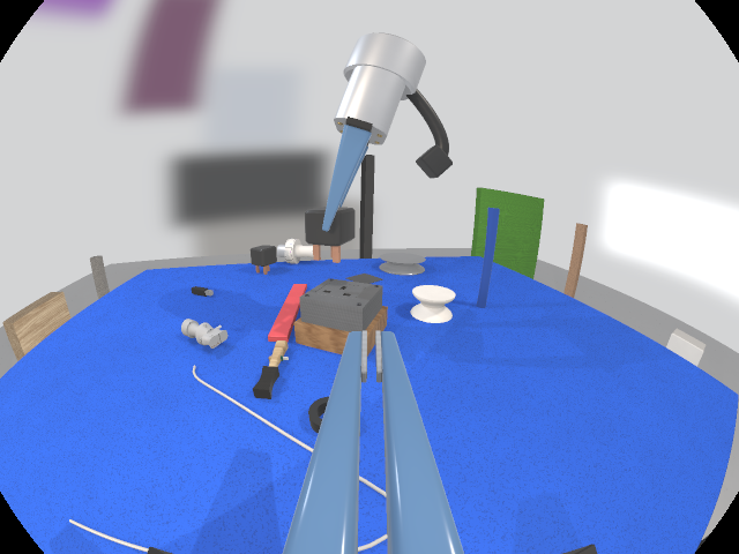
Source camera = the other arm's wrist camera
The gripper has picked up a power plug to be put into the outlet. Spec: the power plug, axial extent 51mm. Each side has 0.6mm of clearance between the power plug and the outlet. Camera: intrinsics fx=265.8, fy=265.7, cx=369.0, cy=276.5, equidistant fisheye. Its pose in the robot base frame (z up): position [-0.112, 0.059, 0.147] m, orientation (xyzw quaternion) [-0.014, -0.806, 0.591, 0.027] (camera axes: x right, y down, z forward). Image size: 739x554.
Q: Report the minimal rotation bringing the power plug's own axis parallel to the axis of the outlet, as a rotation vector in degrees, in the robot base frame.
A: [2, 0, 0]
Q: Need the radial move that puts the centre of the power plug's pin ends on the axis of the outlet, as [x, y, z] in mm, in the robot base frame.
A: [-9.8, 3.3, 0.0]
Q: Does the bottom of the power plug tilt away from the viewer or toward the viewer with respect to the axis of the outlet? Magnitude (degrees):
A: 2° away
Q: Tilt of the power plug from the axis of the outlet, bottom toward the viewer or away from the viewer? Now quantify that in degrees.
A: 2° away
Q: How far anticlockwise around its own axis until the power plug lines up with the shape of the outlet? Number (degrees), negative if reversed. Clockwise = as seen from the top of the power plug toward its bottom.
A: 1
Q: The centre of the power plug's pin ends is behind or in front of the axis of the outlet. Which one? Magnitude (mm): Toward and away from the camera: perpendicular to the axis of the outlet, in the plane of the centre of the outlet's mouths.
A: Can't tell exactly from this view: probably between 8.0 mm in front and 6.0 mm behind. A closer look or another angle would help.
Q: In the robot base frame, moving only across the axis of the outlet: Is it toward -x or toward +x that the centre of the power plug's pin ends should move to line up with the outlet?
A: -x
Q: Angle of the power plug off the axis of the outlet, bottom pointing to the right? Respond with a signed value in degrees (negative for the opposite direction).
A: 0
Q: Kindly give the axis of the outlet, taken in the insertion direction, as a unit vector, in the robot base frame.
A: [0.00, 0.00, -1.00]
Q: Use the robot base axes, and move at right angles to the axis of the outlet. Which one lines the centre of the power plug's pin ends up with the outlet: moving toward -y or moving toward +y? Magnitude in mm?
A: Can't tell exactly from this view: probably between 1.0 mm +y and 16.0 mm +y. A closer look or another angle would help.
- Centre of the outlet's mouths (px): (340, 290)
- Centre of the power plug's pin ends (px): (331, 258)
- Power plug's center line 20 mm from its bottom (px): (330, 239)
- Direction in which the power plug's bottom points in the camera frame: [-0.03, 0.94, 0.34]
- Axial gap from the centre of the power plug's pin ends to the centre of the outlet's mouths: 32.6 mm
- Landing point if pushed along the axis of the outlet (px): (331, 288)
